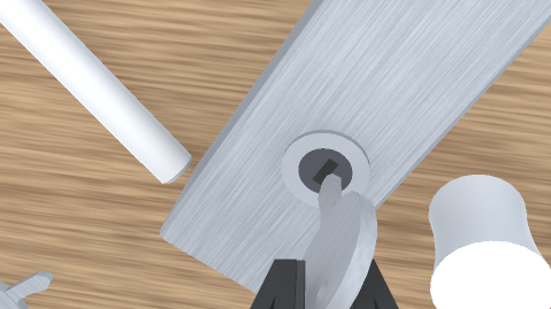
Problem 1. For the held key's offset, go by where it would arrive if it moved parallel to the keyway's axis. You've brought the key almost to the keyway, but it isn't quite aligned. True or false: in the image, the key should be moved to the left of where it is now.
True
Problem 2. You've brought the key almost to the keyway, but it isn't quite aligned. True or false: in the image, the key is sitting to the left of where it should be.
False
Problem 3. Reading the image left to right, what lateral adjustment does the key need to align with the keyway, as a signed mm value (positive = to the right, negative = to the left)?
-1.2 mm
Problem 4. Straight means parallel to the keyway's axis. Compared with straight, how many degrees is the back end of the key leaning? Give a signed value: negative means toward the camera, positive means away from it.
-8.2°
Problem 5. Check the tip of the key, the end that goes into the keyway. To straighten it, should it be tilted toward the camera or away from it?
Toward the camera
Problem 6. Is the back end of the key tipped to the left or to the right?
right
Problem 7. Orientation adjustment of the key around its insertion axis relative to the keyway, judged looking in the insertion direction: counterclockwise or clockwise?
clockwise
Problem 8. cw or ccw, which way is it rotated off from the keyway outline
ccw
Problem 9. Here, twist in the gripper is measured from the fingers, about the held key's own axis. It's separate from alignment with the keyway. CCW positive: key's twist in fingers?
-29.8°
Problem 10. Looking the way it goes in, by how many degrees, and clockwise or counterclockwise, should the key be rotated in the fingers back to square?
It should be rotated 29.8° counterclockwise back to square.
